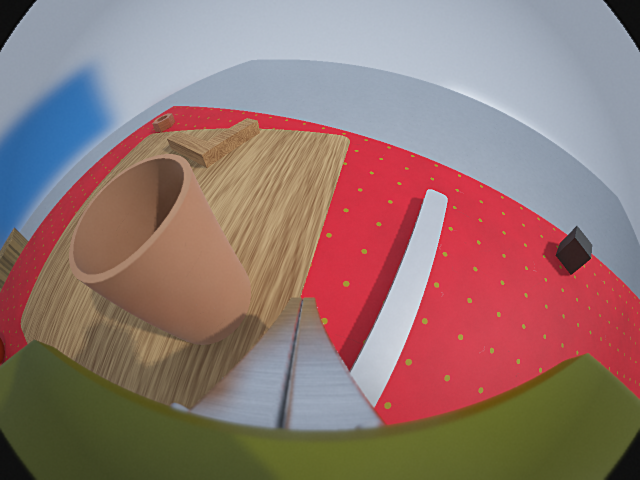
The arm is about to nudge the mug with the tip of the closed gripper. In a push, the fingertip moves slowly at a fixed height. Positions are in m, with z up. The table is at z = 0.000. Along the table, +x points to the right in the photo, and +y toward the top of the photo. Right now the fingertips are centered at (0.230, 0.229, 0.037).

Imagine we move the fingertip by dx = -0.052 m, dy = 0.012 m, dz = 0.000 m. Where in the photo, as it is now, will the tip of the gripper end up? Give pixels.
(213, 283)

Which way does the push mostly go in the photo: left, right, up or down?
left

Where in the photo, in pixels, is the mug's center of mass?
(169, 264)

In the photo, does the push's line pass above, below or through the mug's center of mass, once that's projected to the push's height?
Through it

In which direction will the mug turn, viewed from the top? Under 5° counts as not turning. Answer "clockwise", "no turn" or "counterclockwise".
no turn

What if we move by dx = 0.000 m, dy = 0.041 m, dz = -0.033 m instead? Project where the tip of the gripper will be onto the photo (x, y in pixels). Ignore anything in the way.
(308, 267)

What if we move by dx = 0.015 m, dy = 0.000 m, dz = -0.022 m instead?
(331, 319)

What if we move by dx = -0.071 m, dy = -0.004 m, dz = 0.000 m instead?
(180, 307)
